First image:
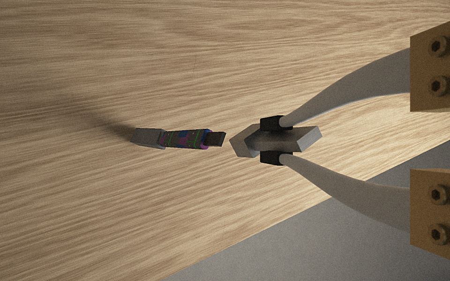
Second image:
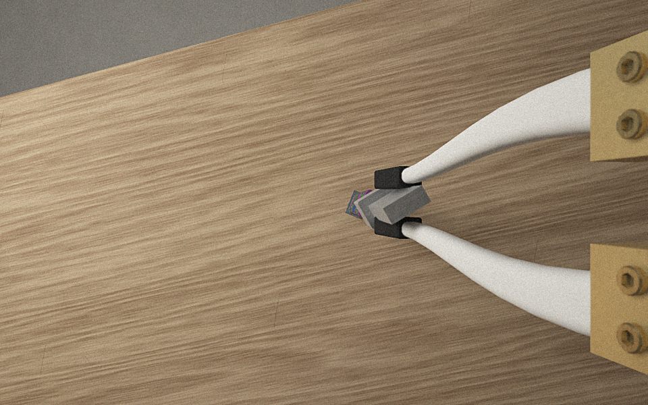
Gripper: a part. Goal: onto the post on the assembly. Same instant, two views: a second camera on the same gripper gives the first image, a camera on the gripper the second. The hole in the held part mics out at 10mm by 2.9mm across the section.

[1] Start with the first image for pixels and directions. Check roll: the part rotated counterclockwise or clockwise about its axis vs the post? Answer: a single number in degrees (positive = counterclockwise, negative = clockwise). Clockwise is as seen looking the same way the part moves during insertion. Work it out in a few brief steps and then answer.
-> Across its leading end, its midline runs from [240, 131] to [249, 148]
Matched to the post, that would run from [237, 136] to [253, 144]
So it's rolled about 37° clockwise
So: -37
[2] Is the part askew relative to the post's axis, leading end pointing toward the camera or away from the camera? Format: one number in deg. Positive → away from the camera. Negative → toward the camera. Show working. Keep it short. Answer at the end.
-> If it were straight, the part would be seen about 31° from end-on
It's seen about 30° from end-on
Its tail end leans 31 - 30 = 1° toward the camera, so its leading end points away from the camera
So: 1
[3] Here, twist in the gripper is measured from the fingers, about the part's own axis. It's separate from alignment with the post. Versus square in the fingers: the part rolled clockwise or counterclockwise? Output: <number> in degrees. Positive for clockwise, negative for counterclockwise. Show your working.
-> Across its leading end, its midline runs from [240, 131] to [249, 148]
Square in the fingers, that would run from [245, 130] to [245, 150]
So it's rolled about 31° counterclockwise
So: -31
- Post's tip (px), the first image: [222, 139]
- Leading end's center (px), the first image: [245, 140]
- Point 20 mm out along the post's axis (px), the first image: [237, 139]
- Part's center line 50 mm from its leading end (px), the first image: [301, 139]
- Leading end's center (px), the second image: [380, 202]
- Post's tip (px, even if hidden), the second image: [372, 204]
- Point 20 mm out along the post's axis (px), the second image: [377, 204]
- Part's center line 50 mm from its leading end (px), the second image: [403, 204]
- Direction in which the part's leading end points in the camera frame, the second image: [-0.02, -0.01, 1.00]
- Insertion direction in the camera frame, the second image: [0.01, 0.00, 1.00]
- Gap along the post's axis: 29.4 mm
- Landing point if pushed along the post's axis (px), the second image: [373, 202]
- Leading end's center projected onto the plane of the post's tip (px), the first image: [221, 140]
